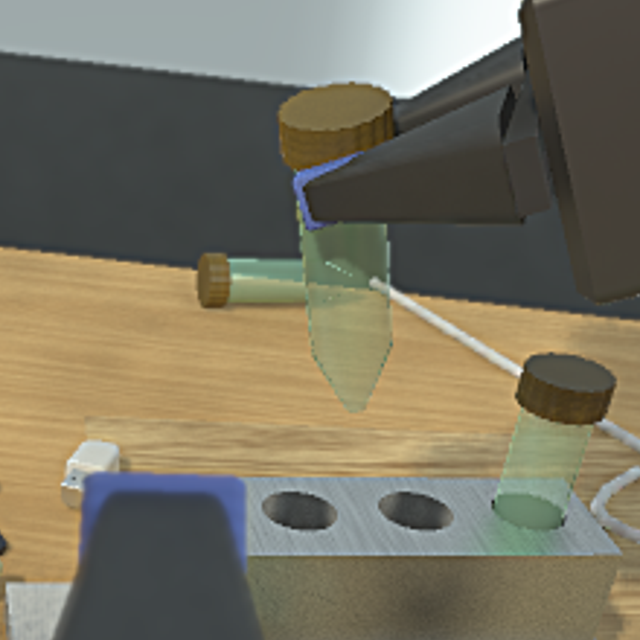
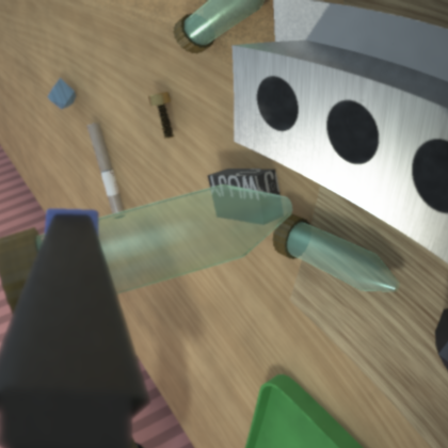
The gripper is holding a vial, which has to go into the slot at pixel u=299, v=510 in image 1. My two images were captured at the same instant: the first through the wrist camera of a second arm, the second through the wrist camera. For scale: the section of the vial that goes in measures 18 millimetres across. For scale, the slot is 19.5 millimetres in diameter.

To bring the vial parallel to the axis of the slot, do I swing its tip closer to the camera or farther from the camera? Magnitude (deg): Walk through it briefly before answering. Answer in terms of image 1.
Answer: If it were straight, the vial would be seen about 65° from end-on
It's seen about 56° from end-on
Its rear end leans 65 - 56 = 9° closer to the camera, so its tip points farther from the camera
Final answer: closer, 9 degrees
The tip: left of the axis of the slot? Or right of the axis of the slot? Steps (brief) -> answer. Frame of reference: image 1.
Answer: Tip at [355, 407], slot at [299, 510]
Gap along the axis ≈ 34.6 mm
Pushed straight in, it lands at [329, 535]
Its miss has a component of 34.0 px right
Scale that way ≈ 4.03 px/mm
Offset = 34.0 / 4.03 = 8.4 mm
Final answer: right
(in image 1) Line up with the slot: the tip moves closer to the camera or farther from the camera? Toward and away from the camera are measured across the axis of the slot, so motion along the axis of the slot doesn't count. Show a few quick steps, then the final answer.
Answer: Image 1: tip at [355, 407], slot at [299, 510]
Image 2: tip at [287, 205], slot at [351, 132]
Let g be the gap along the axis, d the offset away from image 1's camera, and s the offset to the right in image 1
s ≈ 8.4 mm
In image 1 it looks 25.5 mm out along the axis: 0.87 g + 0.49 d - 0.01 s = 25.5
In image 2 it looks 21.6 mm out along the axis: 0.56 g - 0.66 d - 0.5 s = 21.6
Solving: g = 34.8 mm, d = -9.6 mm
Final answer: farther
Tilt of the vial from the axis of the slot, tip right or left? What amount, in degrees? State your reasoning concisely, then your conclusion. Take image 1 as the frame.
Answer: Tip at [355, 407]
50 mm back along its center line: [341, 203]
If it were straight, that would be at [399, 190]
The difference has a component of 54.4 px left
At about 4.84 px/mm, that's 54.4 / 4.84 = 11.2 mm
Its rear end leans asin(11.2 / 50) = 13° that way, so its tip points right
Final answer: right, 13 degrees
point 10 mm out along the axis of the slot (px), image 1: [306, 475]
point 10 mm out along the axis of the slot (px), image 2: [333, 138]
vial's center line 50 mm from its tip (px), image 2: [96, 259]
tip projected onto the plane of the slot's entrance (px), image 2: [358, 175]
